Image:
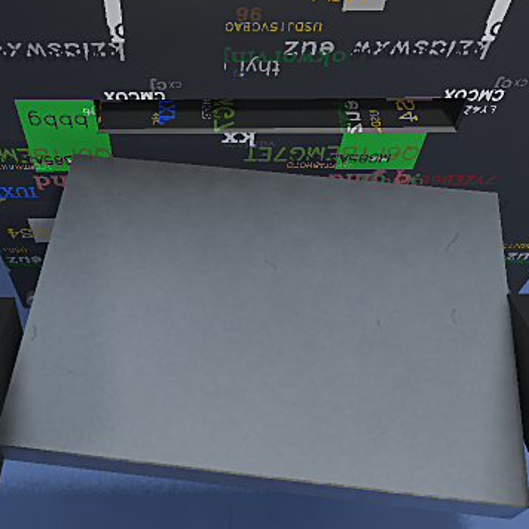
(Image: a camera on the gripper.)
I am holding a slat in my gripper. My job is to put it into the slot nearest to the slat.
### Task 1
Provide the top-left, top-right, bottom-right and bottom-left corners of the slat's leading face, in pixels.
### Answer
(73, 152), (497, 191), (484, 215), (79, 177)

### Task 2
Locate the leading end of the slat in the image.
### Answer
(280, 184)

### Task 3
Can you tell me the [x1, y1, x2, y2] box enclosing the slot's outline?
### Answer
[92, 100, 467, 131]

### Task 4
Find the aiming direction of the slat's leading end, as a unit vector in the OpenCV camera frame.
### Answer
[0.12, -0.87, 0.47]

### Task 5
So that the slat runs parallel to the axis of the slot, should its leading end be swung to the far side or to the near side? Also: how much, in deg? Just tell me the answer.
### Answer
Near side, 2°

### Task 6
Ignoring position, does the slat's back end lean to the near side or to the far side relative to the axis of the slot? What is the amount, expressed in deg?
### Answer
Near side, 2°

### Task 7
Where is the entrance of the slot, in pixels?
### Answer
(278, 116)

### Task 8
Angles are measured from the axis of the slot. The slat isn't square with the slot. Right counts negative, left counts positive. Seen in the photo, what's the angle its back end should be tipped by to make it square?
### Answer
-7°

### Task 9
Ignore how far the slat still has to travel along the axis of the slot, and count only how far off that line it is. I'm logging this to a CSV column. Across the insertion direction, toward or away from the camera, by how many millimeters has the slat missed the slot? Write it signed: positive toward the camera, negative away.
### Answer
7

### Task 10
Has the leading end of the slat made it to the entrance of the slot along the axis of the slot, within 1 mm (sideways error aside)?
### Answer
No

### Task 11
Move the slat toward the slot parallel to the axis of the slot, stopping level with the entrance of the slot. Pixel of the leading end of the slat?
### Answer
(271, 82)

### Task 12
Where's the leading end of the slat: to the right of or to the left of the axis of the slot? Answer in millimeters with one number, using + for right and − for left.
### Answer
-1
